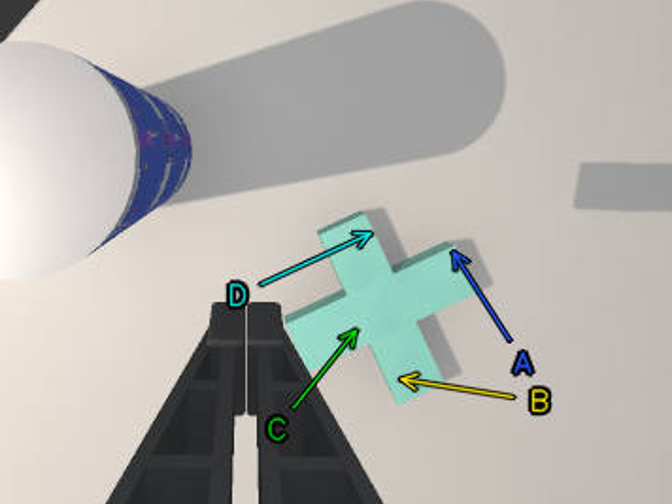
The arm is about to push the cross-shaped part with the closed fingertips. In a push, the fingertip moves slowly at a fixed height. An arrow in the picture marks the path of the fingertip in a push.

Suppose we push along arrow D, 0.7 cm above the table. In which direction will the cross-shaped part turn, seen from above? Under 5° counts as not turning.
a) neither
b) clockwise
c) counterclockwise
b
